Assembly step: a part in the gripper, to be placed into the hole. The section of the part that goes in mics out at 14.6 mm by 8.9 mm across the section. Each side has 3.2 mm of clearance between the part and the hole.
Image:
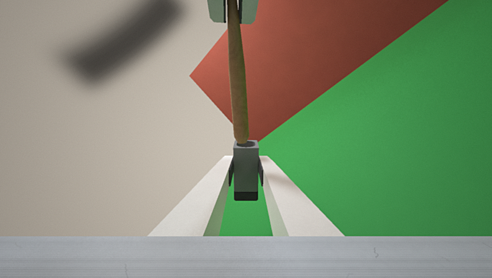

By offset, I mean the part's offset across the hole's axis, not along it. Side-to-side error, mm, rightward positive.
-3 mm

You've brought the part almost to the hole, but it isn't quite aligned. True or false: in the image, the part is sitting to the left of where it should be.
True

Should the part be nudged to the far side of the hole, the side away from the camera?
Yes

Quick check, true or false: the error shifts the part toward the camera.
True

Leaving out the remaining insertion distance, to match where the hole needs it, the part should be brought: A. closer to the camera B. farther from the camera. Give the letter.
B

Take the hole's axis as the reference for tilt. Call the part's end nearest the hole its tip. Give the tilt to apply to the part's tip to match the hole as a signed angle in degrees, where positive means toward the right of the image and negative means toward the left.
-4°
